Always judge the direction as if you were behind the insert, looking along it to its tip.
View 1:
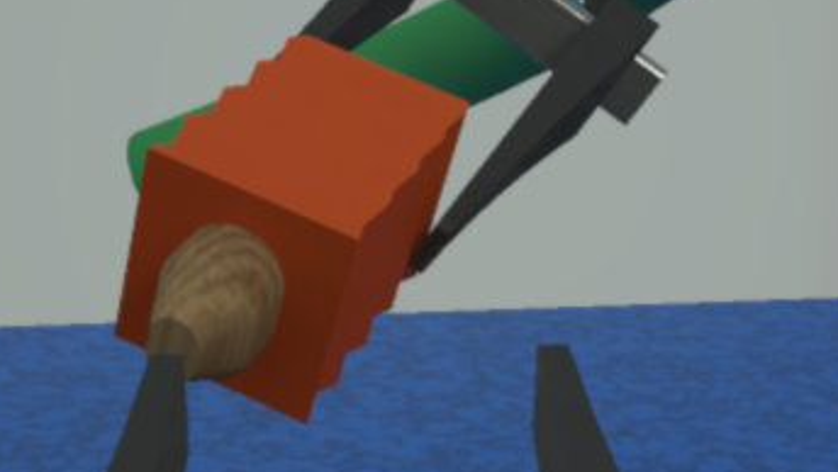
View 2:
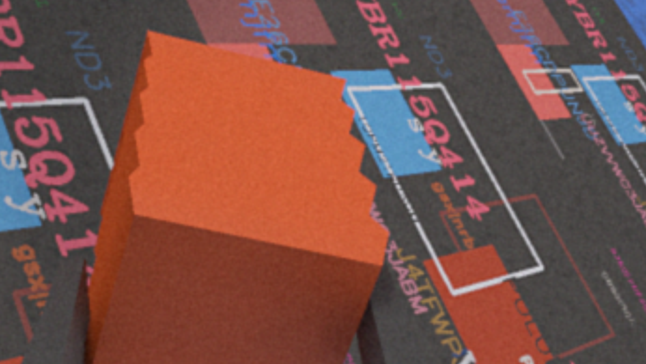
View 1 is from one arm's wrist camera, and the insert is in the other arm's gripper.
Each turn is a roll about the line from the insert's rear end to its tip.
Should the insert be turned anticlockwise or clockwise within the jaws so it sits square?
anticlockwise
